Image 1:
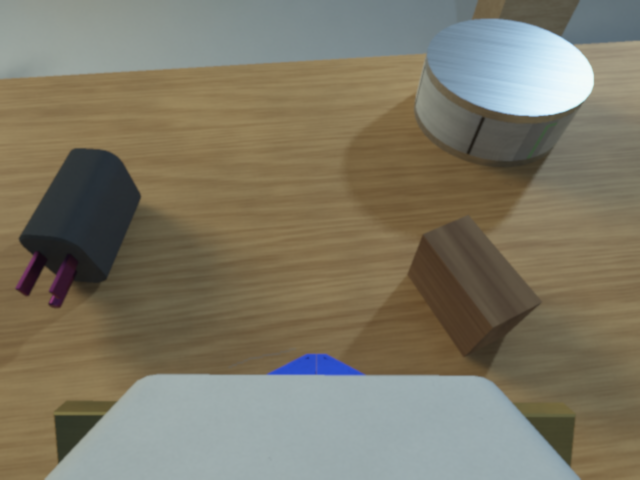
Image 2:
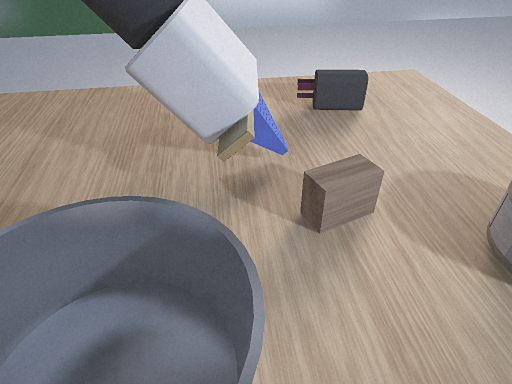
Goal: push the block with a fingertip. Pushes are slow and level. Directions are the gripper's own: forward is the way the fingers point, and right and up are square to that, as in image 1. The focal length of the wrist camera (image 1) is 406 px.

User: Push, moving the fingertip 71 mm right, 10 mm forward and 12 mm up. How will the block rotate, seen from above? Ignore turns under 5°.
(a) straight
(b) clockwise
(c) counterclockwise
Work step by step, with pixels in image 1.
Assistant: The push goes from (316, 361) to (498, 323).
In image 1, it goes mostly right.
The center of mass is at (465, 286). Projected to the push's height, it's at (462, 291).
The push's line passes below the center of mass.
Pushing right, below the center of mass, turns it counterclockwise.
Answer: c
